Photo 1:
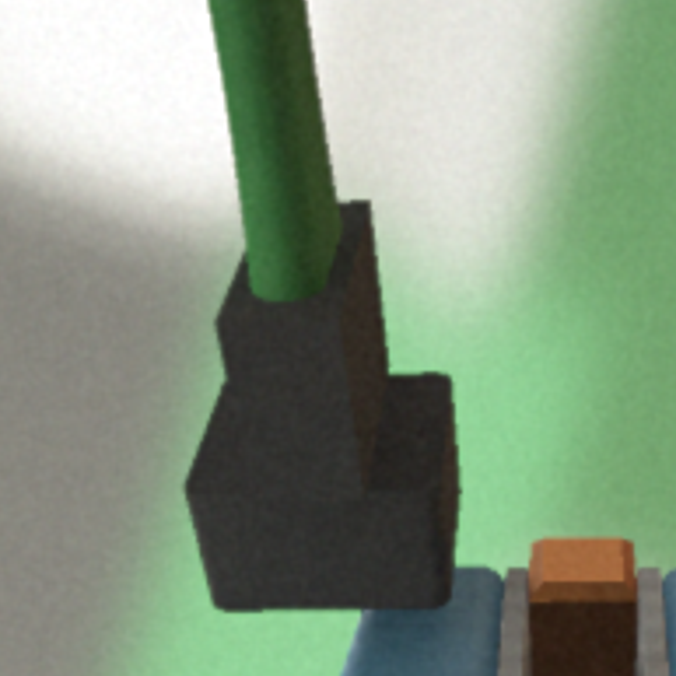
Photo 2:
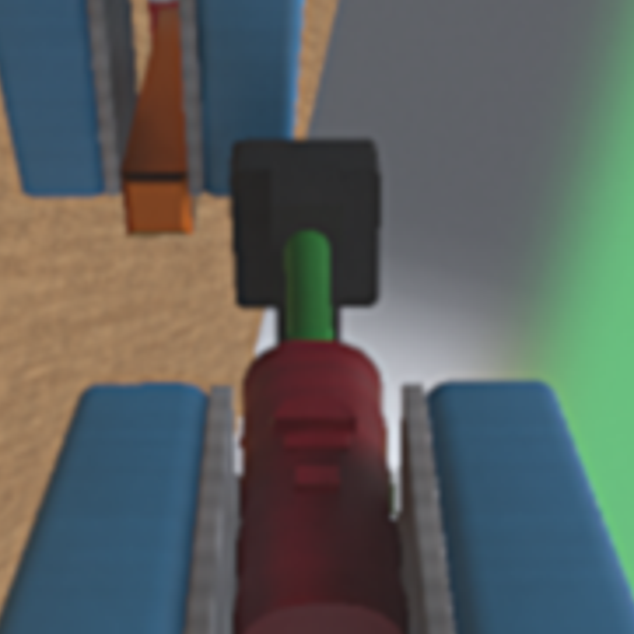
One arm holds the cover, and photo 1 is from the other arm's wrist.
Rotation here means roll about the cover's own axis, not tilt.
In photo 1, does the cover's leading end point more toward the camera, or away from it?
away
